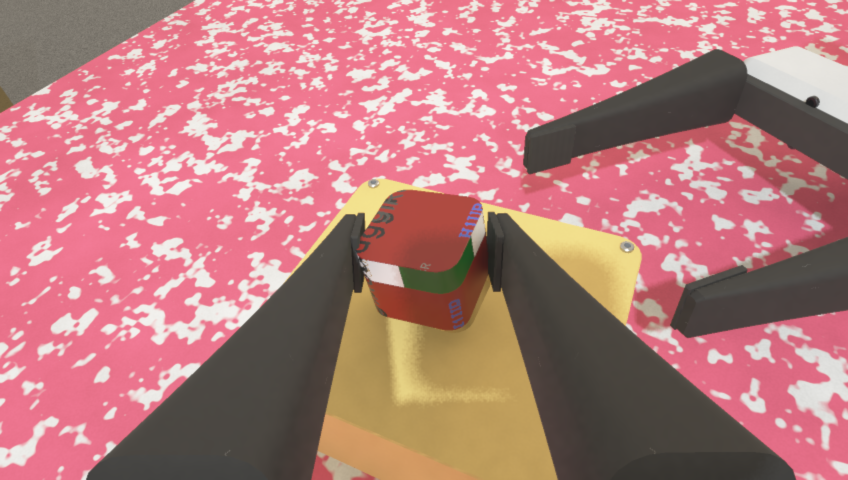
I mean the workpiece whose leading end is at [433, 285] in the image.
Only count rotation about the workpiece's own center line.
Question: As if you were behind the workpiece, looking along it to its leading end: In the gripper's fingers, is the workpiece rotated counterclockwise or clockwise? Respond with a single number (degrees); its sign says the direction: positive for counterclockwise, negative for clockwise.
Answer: -23
